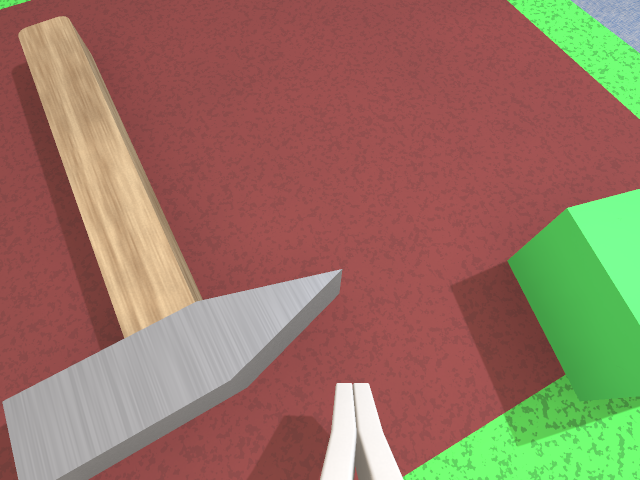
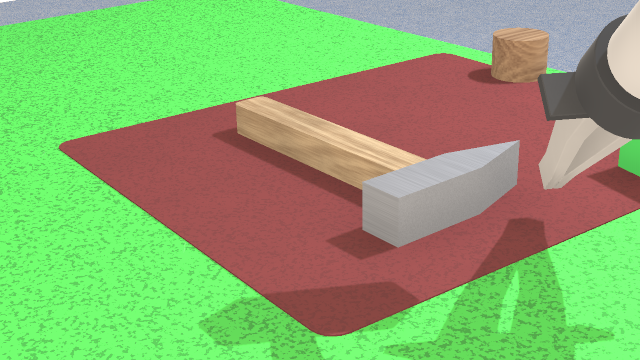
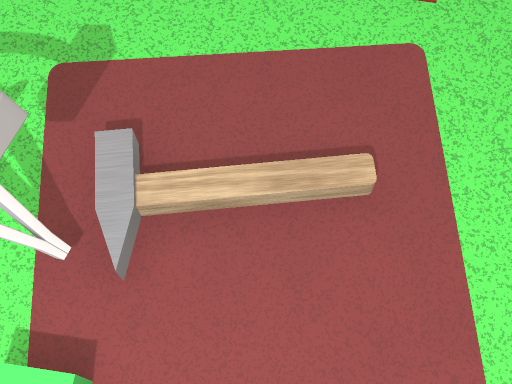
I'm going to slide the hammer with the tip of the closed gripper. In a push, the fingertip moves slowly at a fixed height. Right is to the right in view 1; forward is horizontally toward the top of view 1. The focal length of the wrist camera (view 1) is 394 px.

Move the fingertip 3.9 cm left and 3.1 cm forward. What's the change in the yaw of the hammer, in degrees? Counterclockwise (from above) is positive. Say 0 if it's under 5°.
15

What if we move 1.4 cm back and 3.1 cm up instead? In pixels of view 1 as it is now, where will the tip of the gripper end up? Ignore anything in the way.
[361, 455]

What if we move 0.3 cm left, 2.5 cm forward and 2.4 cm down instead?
[338, 342]
